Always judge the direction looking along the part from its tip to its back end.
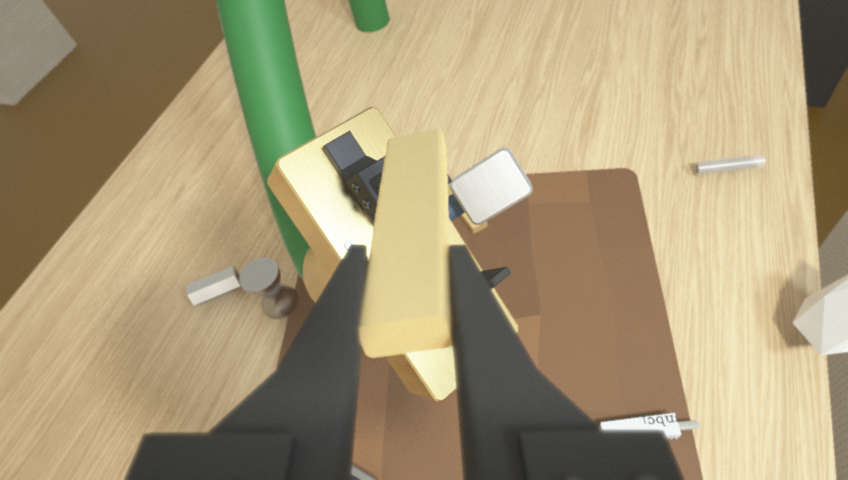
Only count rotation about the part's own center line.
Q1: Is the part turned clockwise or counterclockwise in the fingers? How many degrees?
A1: 13° clockwise
